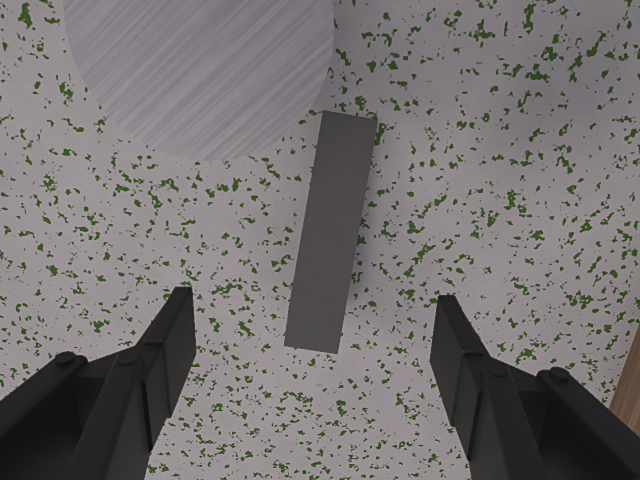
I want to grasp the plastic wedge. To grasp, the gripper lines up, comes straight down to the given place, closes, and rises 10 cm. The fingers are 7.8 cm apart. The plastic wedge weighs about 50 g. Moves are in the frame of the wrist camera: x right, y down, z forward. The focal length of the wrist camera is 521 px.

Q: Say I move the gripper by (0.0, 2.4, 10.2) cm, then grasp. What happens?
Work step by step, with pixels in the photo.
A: Open fingertips: (242, 337) and (391, 341)
Their height above the table: 1.1 cm
Way in: clear.
The fingers overlap it by 2.7 cm from their tips.
They meet a corner or a slope.
That's too steep for friction to hold.
Answer: It slips out as the fingers close.
